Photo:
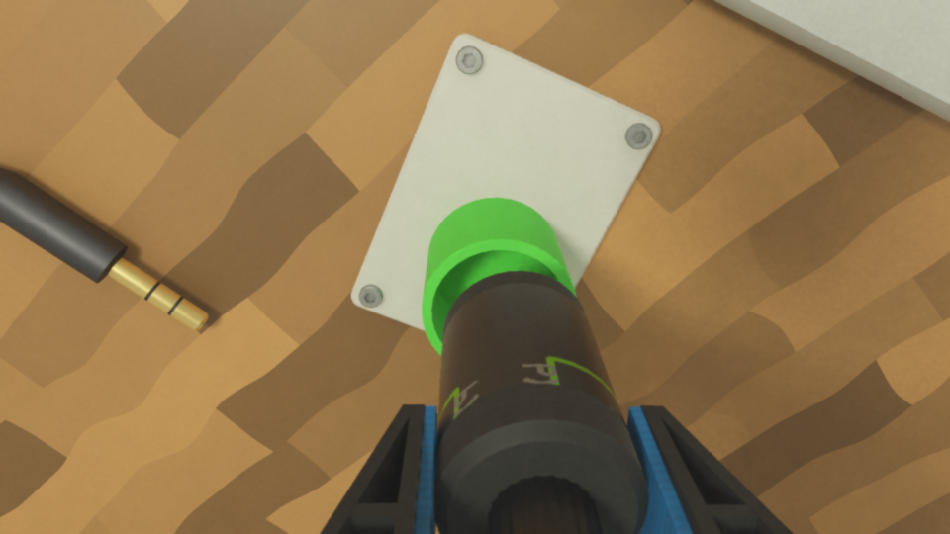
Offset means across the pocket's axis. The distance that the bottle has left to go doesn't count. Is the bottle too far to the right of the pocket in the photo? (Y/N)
Y
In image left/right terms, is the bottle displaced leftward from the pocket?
No
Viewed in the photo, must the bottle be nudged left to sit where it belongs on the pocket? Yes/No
Yes
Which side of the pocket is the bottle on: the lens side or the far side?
the lens side
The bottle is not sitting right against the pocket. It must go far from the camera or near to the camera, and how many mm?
Far from the camera, by 4.3 mm.
